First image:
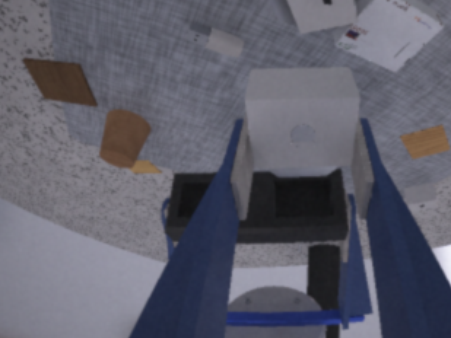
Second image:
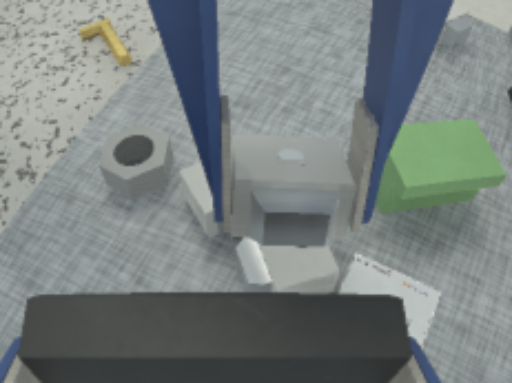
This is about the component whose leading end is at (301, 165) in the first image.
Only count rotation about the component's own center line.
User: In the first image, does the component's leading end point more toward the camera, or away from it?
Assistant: Away
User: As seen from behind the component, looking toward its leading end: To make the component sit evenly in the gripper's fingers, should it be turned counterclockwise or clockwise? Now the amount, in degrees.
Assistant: Clockwise, 2°
